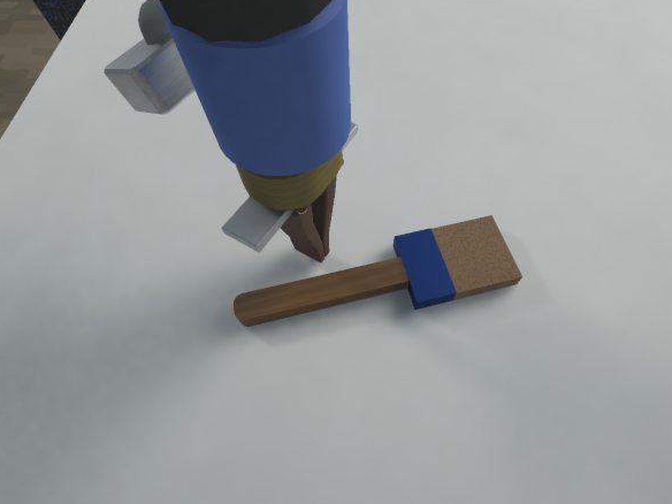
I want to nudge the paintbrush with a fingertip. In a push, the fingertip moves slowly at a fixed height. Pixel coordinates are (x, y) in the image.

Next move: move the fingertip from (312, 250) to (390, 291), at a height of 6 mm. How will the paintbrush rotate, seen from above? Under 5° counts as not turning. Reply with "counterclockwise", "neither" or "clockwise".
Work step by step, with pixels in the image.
In the image, it goes mostly right.
The center of mass is at (404, 272).
The push's line passes below the center of mass.
Pushing right, below the center of mass, turns it counterclockwise.
Answer: counterclockwise
